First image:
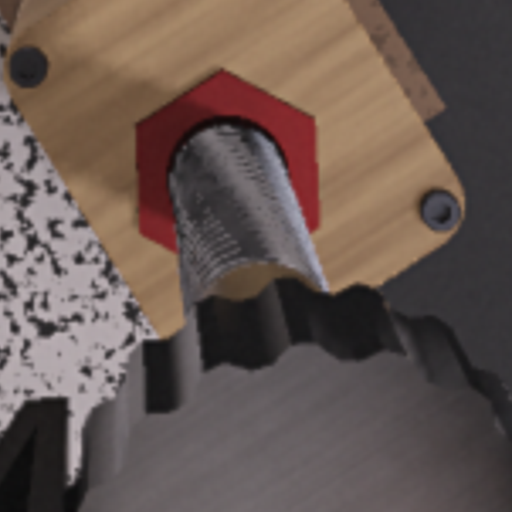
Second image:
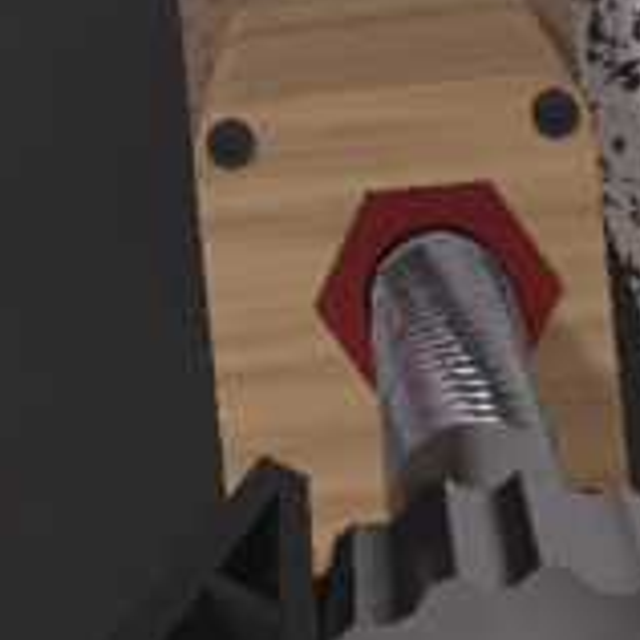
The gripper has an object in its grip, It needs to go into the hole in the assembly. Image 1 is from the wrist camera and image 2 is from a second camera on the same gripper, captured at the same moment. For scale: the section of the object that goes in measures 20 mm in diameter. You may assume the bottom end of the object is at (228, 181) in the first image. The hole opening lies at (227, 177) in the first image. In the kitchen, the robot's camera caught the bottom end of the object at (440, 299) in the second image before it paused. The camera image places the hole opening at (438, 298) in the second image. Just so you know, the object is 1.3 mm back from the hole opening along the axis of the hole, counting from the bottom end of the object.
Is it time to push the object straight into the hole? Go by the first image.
Yes. It's lined up and straight, so slide it straight in.
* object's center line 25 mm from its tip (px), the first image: (240, 236)
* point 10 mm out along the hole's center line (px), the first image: (232, 197)
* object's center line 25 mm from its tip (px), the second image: (453, 372)
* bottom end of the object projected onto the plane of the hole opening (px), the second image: (439, 296)
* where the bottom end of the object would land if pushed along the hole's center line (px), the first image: (227, 179)
